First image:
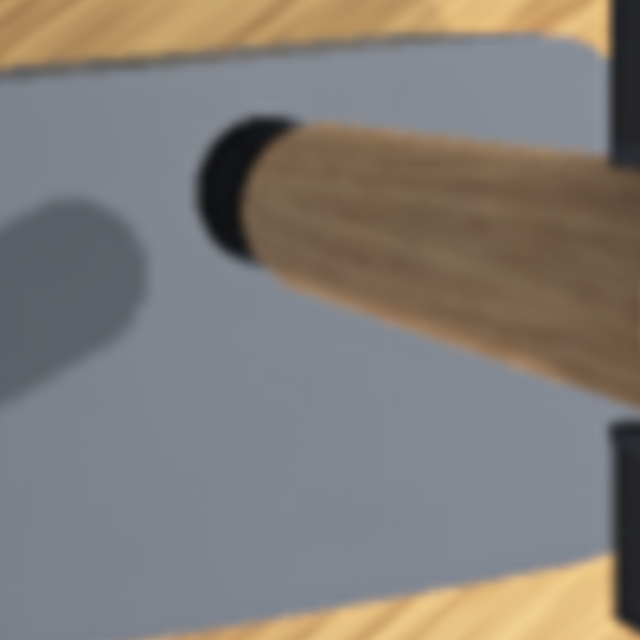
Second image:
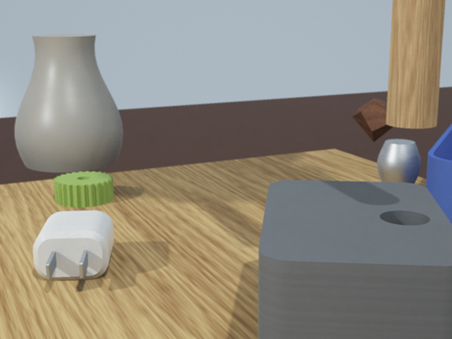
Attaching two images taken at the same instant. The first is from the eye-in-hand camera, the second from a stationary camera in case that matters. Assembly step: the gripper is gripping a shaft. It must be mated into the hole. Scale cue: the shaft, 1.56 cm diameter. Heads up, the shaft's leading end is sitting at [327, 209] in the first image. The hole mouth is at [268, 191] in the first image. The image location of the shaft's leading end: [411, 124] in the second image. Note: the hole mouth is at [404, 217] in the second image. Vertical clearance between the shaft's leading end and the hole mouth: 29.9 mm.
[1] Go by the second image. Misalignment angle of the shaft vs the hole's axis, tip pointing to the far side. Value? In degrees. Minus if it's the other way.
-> 0
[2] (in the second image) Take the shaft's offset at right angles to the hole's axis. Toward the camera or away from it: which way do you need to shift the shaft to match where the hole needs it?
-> Toward
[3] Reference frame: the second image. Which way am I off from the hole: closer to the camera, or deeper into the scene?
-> Deeper into the scene.
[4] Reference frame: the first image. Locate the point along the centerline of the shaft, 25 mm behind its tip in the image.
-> [428, 232]
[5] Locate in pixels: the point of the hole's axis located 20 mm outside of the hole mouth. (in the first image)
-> [331, 206]
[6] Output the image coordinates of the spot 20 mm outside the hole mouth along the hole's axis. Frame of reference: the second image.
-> [408, 157]
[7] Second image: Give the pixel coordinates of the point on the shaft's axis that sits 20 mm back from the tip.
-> [415, 60]
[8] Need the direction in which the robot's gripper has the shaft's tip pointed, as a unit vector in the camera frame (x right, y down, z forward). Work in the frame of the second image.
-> [0.00, 0.97, 0.23]
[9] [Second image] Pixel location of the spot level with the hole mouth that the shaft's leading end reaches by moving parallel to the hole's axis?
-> [405, 214]
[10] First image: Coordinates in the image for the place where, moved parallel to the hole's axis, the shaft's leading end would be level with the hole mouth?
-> [233, 186]
